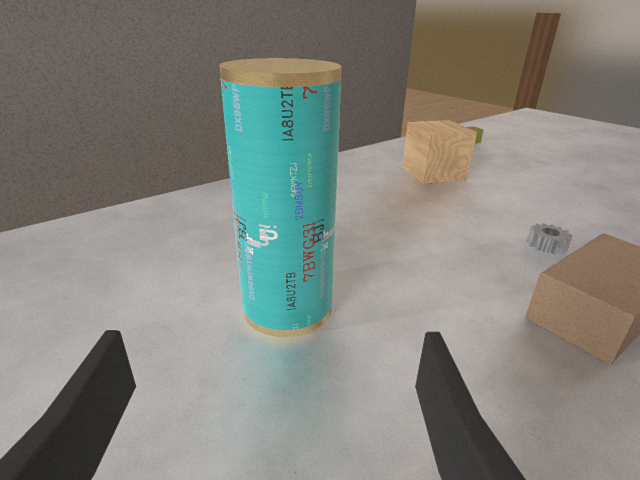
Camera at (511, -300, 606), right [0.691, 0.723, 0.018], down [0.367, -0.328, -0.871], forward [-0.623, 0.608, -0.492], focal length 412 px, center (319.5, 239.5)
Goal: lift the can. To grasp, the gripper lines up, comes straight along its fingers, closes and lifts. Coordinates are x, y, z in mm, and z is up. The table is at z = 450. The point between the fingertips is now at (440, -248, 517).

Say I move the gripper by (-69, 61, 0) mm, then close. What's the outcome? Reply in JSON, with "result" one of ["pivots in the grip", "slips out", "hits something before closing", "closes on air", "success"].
{"result": "slips out"}

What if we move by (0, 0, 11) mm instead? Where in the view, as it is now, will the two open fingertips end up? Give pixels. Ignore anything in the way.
(120, 331) and (425, 332)

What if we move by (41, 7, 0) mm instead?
(230, 440) and (580, 439)

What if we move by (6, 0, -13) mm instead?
(146, 403) and (432, 403)
